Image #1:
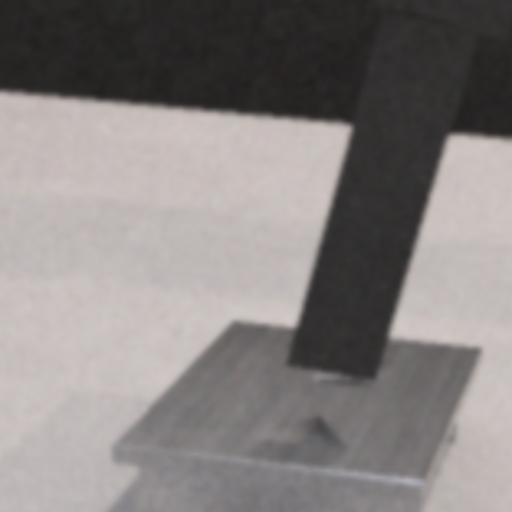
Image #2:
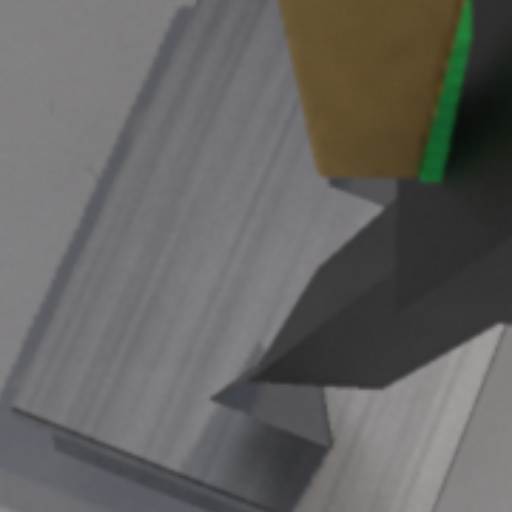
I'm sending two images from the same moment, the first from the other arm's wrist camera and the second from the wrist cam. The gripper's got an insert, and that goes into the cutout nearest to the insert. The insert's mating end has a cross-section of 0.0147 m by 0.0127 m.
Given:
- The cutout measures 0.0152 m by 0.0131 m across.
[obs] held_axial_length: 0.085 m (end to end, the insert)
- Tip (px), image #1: (326, 362)
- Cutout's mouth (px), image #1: (308, 434)
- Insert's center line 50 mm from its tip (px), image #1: (412, 64)
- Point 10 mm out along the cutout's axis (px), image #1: (311, 373)
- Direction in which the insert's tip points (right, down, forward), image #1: [-0.26, 0.92, 0.31]
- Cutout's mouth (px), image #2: (285, 390)
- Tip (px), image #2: (315, 347)
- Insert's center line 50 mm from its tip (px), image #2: (478, 228)
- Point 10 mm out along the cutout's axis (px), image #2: (290, 359)
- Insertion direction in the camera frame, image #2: [-0.04, 0.23, 0.97]
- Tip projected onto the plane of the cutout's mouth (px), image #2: (307, 383)
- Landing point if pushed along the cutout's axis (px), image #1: (323, 431)
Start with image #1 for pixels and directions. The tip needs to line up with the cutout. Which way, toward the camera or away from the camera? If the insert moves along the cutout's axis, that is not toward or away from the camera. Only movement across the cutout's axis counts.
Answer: Toward
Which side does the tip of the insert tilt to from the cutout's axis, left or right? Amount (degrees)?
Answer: Left, 12°
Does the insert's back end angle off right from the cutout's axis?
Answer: Yes
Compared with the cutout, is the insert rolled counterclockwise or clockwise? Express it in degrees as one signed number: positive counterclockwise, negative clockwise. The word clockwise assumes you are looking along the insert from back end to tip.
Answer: 22
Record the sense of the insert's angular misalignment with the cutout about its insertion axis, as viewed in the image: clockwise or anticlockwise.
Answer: anticlockwise
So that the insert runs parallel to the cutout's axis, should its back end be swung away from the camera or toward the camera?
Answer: Away
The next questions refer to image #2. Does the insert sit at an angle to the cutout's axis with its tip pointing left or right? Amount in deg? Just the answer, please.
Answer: Left, 12°
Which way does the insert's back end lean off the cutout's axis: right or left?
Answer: Right
